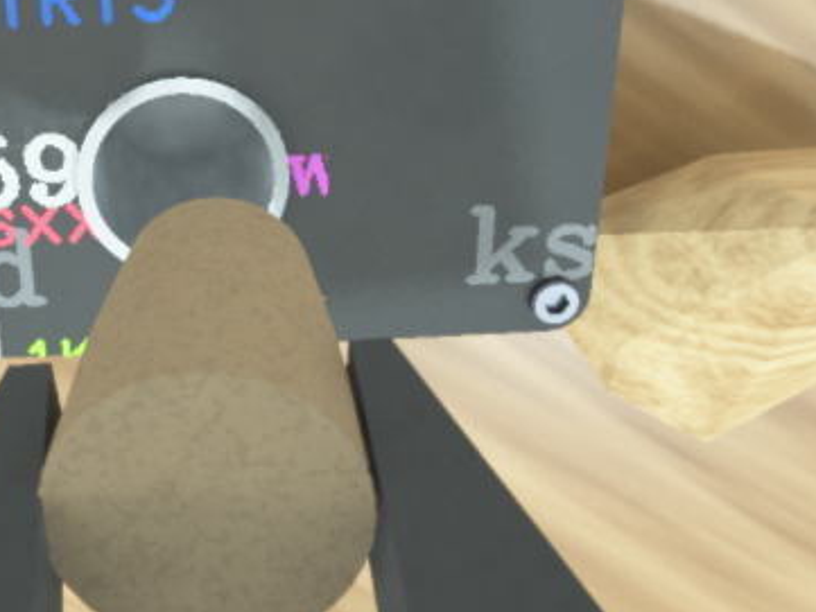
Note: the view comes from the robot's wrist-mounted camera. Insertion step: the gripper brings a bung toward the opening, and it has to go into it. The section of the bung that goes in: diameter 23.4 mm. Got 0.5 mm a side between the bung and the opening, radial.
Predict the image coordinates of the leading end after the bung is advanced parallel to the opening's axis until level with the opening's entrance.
(203, 163)
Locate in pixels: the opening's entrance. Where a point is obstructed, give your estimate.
(183, 181)
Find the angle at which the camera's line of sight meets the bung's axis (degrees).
26
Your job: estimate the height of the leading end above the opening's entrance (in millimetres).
37
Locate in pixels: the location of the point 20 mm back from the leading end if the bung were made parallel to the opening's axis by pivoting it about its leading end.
(228, 384)
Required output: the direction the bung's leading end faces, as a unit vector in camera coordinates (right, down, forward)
[0.04, -0.42, 0.91]
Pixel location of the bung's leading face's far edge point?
(223, 366)
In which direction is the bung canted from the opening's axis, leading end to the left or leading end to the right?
right
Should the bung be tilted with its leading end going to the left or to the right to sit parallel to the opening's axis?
left
